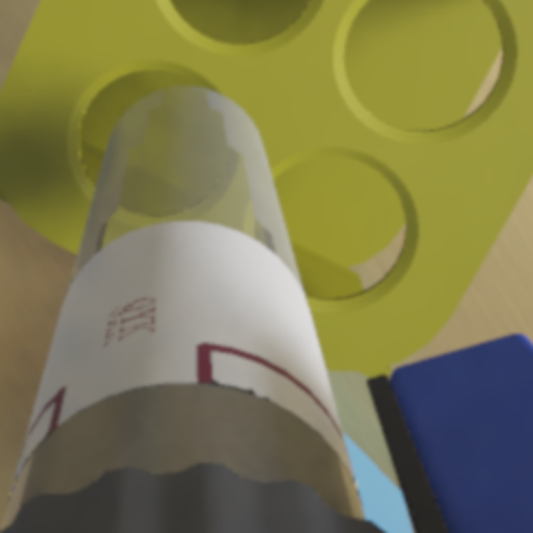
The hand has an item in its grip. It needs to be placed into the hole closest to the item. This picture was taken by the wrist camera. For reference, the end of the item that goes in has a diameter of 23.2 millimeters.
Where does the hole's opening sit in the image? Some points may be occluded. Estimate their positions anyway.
(152, 145)

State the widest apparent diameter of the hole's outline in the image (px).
152 px

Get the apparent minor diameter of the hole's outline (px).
146 px

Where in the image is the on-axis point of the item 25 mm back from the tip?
(185, 232)

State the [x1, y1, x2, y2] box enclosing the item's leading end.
[114, 92, 255, 226]

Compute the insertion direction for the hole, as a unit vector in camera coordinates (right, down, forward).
[0.07, -0.15, 0.99]

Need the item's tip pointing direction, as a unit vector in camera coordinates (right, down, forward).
[0.01, -0.22, 0.98]

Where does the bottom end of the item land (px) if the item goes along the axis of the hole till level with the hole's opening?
(191, 132)

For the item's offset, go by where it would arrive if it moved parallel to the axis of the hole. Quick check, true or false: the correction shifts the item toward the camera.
False

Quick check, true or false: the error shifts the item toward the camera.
True

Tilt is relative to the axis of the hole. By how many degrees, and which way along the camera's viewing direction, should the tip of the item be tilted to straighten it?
3° away from the camera

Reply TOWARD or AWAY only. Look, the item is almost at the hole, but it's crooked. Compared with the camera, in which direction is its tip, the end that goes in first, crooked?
TOWARD

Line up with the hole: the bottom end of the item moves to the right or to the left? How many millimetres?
Left, 6 mm

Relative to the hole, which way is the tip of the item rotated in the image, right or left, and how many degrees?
Left, 5 degrees
